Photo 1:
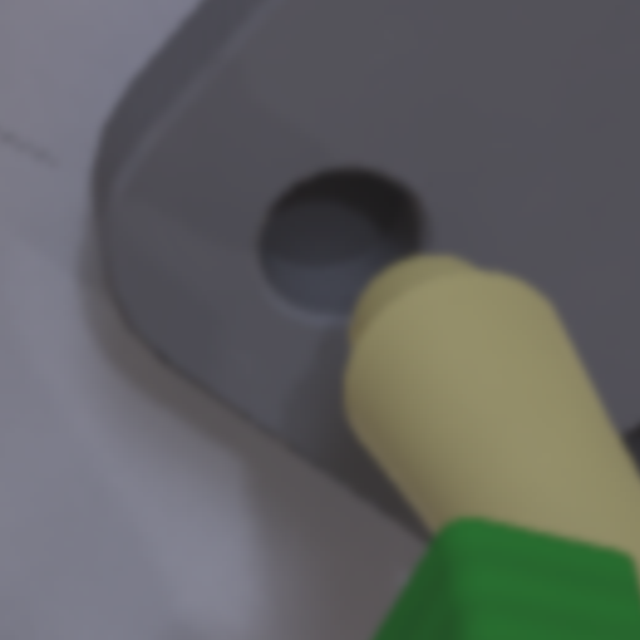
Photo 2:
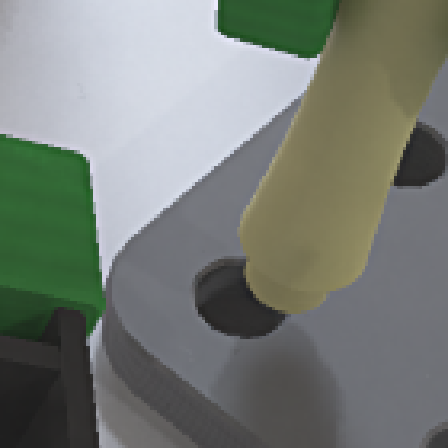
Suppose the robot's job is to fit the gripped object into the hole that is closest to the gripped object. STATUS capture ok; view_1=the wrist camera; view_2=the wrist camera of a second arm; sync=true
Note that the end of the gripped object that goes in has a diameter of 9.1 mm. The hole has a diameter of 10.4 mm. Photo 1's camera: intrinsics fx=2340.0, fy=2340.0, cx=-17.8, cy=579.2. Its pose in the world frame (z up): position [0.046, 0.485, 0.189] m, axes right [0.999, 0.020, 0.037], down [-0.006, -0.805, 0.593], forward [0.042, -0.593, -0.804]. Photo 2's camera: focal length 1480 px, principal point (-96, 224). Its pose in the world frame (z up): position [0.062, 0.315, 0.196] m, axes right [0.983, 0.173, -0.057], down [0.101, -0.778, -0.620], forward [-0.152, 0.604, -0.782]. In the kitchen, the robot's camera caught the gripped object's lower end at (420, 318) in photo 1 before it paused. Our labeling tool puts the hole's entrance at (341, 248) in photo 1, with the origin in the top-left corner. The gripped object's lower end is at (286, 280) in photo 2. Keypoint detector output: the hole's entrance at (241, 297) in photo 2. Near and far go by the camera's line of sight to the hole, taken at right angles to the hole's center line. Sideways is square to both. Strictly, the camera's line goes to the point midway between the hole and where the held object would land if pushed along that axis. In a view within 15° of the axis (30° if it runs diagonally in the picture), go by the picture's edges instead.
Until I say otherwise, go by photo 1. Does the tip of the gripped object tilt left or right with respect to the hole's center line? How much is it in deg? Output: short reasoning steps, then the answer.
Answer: Tip at (420, 318)
20 mm back along its center line: (529, 492)
If it were straight, that would be at (488, 503)
The difference has a component of 42.5 px right
At about 18.83 px/mm, that's 42.5 / 18.83 = 2.3 mm
Its tail end leans asin(2.3 / 20) = 7° that way, so its tip points left
So: 7 degrees left

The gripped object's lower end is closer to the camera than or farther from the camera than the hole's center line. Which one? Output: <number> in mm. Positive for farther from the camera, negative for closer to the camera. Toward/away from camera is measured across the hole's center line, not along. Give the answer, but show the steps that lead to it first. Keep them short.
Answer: Photo 1: tip at (420, 318), hole at (341, 248)
Photo 2: tip at (286, 280), hole at (241, 297)
Let g be the gap along the axis, d the offset away from photo 1's camera, and s the offset to the right in photo 1
s ≈ 3.1 mm
In photo 1 it looks 5.7 mm out along the axis: 0.5 g + 0.86 d - 0.02 s = 5.7
In photo 2 it looks 2.8 mm out along the axis: 0.59 g - 0.69 d + 0.41 s = 2.8
Solving: g = 6.2 mm, d = 3.1 mm
So: 3.1

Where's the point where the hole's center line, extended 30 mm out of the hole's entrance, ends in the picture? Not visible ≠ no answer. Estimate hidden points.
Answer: (433, 521)

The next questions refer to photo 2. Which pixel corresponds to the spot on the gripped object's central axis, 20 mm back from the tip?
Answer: (338, 157)

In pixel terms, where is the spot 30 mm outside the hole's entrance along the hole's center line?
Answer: (279, 116)

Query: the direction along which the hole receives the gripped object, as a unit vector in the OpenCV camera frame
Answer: [0.06, 0.62, 0.78]

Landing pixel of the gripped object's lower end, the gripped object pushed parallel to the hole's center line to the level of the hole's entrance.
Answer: (278, 313)

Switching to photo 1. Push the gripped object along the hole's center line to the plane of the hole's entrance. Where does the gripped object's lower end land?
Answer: (402, 270)
